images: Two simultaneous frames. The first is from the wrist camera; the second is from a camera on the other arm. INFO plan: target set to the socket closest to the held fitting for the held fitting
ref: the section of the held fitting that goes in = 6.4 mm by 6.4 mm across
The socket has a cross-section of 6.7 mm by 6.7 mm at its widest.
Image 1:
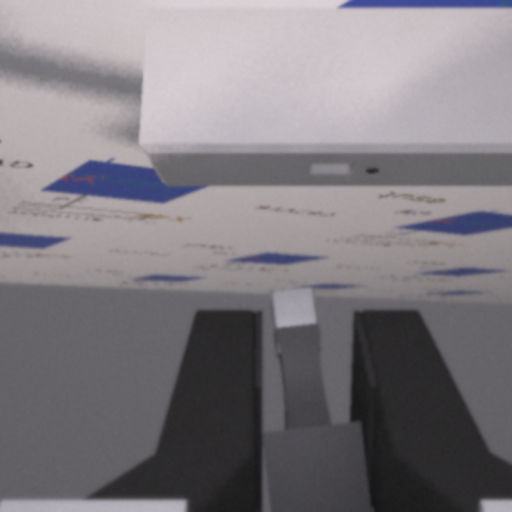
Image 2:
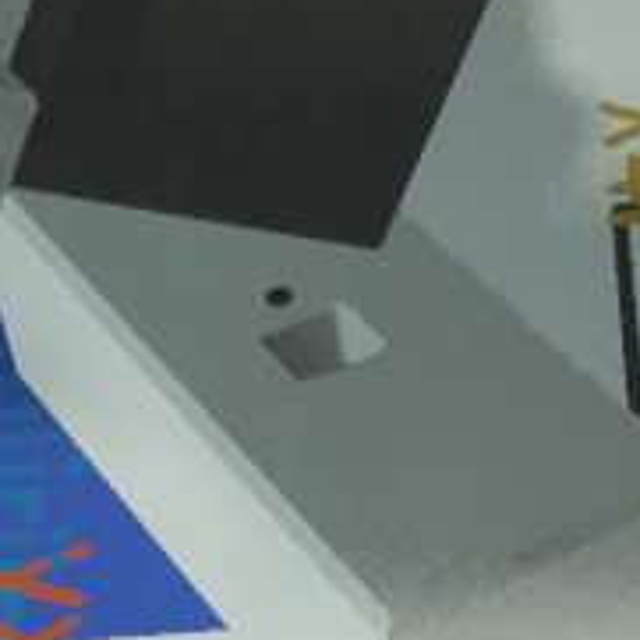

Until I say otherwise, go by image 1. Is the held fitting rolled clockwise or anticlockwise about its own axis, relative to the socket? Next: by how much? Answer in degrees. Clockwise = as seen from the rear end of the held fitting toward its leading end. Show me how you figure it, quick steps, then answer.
Across its leading end, its midline runs from (269, 295) to (312, 290)
Matched to the socket, that would run from (269, 295) to (312, 290)
So it's rolled about 0°
Final answer: 0°
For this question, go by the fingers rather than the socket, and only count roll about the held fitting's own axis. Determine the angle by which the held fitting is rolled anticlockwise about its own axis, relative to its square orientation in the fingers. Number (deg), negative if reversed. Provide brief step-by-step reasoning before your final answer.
Across its leading end, its midline runs from (269, 295) to (312, 290)
Square in the fingers, that would run from (269, 294) to (312, 290)
So it's rolled about 0°
Final answer: 0
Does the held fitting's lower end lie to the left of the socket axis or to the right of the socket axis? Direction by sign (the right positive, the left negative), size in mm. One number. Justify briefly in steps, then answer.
Leading end at (291, 292), socket at (331, 169)
Gap along the axis ≈ 18.8 mm
Pushed straight in, it lands at (289, 168)
Its miss has a component of 42.1 px to the left
Scale that way ≈ 6.32 px/mm
Offset = 42.1 / 6.32 = 6.7 mm
Final answer: -6.7
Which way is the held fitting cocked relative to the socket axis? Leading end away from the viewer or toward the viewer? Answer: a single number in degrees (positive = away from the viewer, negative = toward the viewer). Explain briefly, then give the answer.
Leading end at (291, 292)
20 mm back along its center line: (309, 442)
If it were straight, that would be at (293, 442)
The difference has a component of 1.8 px toward the viewer
At about 0.92 px/mm, that's 1.8 / 0.92 = 2.0 mm
Its rear end leans asin(2.0 / 20) = 6° that way, so its leading end points away from the viewer
Final answer: 6
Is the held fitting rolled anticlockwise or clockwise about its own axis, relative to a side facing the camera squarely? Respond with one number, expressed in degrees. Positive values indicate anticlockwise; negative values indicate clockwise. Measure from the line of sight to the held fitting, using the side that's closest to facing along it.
-3
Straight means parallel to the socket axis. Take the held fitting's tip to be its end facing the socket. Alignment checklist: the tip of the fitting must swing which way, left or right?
right
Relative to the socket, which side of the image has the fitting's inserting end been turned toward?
Left
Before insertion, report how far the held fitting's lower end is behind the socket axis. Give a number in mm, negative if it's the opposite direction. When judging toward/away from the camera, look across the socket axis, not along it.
-0.9
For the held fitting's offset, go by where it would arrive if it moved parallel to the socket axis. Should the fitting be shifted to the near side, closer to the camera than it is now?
No
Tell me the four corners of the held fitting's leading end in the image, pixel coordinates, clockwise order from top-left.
(270, 291), (314, 286), (311, 294), (269, 298)
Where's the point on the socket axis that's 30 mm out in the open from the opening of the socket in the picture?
(339, 373)
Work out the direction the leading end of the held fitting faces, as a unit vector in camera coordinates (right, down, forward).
[-0.10, -0.88, 0.46]
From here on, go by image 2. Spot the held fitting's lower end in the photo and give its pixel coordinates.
(326, 165)
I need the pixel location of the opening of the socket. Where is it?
(321, 341)
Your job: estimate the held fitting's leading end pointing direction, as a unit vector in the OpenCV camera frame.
[0.23, 0.71, 0.66]
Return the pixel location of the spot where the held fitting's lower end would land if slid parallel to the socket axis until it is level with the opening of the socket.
(362, 389)
